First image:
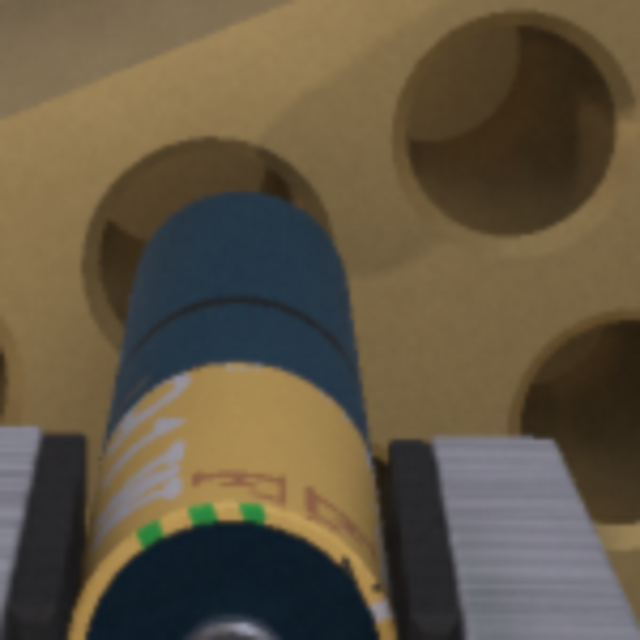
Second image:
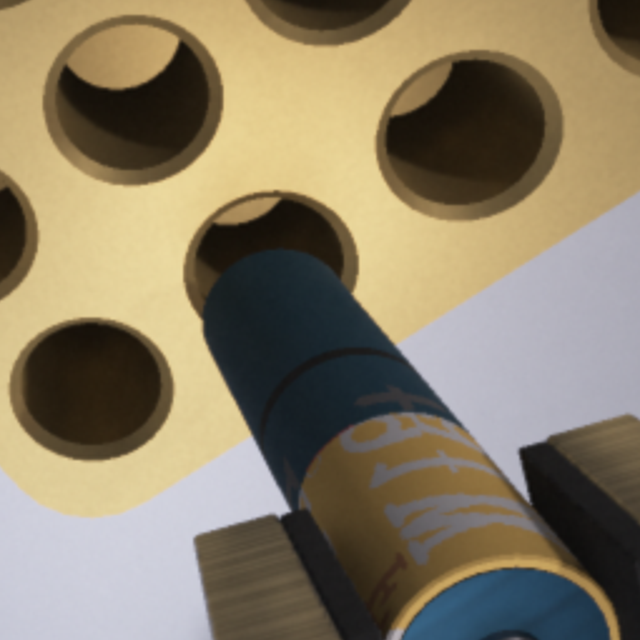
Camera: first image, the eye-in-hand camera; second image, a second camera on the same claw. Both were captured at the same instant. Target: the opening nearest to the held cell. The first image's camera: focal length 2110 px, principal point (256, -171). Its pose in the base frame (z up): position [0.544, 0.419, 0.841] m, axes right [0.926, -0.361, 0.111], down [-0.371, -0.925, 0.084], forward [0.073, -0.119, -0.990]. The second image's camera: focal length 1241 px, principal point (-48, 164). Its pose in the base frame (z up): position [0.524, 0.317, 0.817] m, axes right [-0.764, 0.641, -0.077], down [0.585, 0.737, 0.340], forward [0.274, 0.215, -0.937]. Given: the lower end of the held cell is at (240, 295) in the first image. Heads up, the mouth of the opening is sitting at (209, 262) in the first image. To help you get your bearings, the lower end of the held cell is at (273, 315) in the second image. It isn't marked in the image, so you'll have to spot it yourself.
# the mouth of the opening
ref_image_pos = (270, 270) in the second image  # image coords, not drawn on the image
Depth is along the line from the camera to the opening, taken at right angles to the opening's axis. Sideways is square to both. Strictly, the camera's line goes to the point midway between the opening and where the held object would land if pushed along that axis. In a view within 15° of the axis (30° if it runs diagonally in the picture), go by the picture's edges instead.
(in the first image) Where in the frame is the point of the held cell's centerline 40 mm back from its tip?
(234, 563)
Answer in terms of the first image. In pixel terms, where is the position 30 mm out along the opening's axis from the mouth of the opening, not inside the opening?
(257, 416)
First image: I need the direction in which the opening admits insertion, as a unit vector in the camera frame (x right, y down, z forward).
[-0.11, -0.08, 0.99]
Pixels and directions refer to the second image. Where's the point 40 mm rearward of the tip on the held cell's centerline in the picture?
(435, 560)
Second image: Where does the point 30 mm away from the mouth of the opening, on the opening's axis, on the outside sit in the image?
(330, 424)
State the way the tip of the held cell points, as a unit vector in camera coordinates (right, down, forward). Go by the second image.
[-0.02, -0.30, 0.96]
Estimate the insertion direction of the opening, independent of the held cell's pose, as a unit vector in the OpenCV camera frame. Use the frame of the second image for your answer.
[0.08, -0.34, 0.94]
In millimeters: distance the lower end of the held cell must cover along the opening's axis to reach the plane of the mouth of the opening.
9 mm
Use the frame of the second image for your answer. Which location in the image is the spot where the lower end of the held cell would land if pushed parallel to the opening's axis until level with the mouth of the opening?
(259, 277)
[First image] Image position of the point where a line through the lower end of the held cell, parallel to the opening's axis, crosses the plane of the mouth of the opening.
(227, 256)
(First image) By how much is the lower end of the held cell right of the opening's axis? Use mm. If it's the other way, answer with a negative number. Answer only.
1
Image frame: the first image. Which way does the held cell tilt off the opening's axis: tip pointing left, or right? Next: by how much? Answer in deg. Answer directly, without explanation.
right, 6 deg
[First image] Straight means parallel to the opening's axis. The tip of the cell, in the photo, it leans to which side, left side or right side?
right
